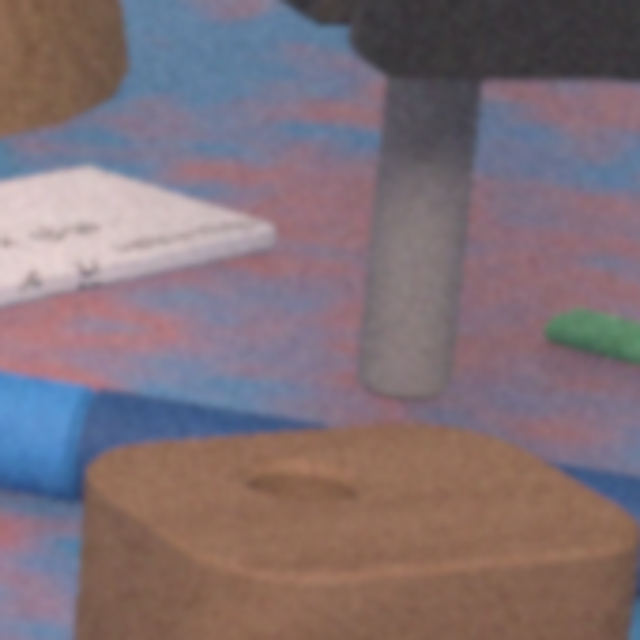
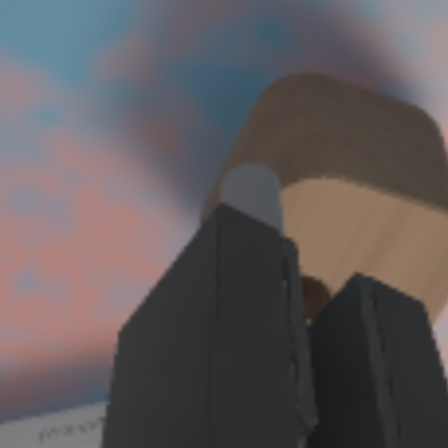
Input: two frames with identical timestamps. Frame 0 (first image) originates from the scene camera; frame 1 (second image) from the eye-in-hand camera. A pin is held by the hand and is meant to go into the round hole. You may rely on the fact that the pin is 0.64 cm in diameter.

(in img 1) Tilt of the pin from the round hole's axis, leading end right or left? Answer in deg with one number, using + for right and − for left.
0.0

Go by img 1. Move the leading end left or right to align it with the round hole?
Left

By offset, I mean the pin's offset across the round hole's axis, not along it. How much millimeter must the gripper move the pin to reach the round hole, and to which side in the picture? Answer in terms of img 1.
5.9 mm to the left

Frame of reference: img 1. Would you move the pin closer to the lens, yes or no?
Yes

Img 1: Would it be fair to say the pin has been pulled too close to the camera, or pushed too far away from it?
pushed

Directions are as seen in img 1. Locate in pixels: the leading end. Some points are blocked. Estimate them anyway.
(402, 388)

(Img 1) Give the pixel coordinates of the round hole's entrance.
(302, 480)

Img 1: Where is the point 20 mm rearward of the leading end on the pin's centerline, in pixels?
(432, 99)

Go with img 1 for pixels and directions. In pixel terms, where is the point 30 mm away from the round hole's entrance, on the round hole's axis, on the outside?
(347, 18)

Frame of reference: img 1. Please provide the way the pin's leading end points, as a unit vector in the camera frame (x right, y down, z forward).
[-0.08, 0.95, 0.30]

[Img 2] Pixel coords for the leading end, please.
(250, 184)

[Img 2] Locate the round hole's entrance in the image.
(301, 302)

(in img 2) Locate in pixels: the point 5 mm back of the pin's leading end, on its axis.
(252, 211)

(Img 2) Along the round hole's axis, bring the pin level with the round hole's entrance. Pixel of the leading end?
(250, 178)

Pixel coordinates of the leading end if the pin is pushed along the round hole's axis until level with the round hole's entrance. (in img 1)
(401, 405)

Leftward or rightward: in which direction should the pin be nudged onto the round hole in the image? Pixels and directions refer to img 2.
Rightward

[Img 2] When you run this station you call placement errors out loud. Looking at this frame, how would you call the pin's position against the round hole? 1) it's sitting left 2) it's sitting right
1
